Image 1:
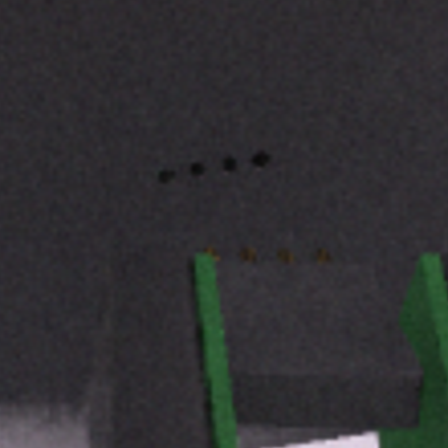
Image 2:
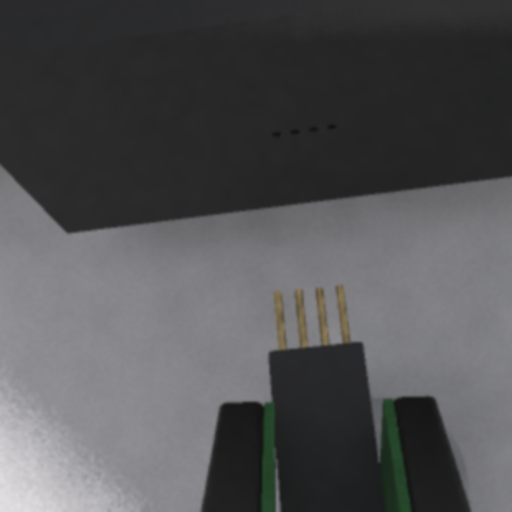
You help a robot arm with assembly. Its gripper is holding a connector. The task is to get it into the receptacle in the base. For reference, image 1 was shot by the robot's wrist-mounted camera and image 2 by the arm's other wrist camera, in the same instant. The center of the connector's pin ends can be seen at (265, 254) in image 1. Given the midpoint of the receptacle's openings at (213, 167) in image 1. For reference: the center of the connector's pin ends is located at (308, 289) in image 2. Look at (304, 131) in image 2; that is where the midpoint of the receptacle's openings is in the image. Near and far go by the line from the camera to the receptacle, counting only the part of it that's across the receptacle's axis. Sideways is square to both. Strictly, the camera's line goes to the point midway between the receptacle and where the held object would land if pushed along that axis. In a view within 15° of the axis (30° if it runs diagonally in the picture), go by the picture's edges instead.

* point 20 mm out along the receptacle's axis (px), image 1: (250, 244)
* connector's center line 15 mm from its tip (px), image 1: (291, 323)
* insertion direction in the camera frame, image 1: [0.03, -0.38, 0.92]
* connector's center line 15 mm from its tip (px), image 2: (322, 414)
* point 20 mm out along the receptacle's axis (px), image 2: (313, 268)
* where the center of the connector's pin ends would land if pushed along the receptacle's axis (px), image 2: (299, 132)
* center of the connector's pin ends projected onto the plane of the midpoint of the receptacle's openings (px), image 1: (221, 166)
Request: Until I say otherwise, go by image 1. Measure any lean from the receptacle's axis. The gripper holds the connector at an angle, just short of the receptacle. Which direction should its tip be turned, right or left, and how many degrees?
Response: Left, 1.8 degrees
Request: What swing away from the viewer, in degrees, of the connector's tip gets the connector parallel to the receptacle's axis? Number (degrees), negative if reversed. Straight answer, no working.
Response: -2.3
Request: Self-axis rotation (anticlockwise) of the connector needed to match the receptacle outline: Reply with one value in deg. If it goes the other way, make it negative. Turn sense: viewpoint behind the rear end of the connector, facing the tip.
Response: 10.5
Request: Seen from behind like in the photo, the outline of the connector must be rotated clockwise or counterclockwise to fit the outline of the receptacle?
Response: counterclockwise
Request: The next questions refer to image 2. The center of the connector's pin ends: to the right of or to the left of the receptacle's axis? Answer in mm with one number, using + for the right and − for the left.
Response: -0.7
